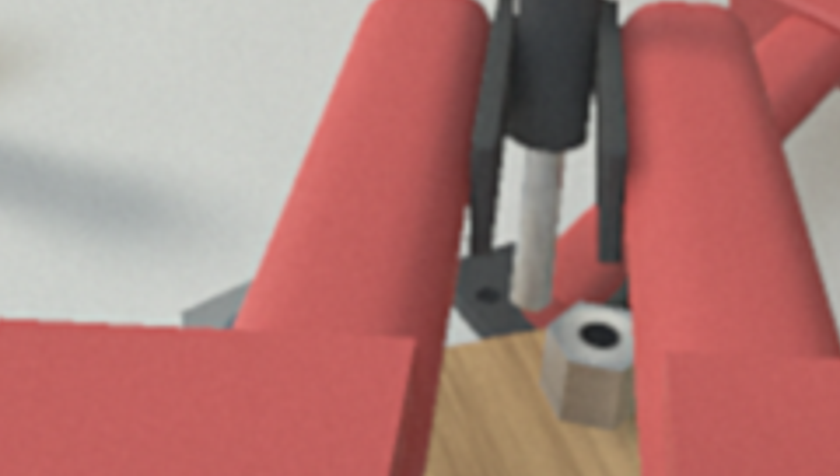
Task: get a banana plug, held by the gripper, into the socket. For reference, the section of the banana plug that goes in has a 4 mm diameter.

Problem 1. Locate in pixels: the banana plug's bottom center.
(530, 303)
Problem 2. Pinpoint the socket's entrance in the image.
(600, 335)
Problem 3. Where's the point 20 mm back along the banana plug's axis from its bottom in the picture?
(549, 115)
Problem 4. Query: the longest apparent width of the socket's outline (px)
44
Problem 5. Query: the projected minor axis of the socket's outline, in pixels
28
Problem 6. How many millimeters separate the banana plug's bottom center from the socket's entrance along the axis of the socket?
2.0 mm
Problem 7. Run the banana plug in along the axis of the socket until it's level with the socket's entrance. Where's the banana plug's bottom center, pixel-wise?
(528, 321)
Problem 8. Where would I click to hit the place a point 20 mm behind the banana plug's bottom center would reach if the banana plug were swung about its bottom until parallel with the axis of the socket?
(555, 126)
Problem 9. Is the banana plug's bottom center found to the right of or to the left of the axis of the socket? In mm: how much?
7.3 mm left
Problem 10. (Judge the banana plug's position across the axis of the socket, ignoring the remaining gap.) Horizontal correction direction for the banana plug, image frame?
right
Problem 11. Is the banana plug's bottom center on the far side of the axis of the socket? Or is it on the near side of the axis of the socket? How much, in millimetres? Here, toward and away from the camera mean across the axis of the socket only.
0.4 mm to the far side
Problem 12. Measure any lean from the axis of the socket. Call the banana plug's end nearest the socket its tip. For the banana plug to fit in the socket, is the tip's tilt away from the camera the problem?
No
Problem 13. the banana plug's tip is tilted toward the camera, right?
yes
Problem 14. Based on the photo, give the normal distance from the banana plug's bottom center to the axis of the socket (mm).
7.3
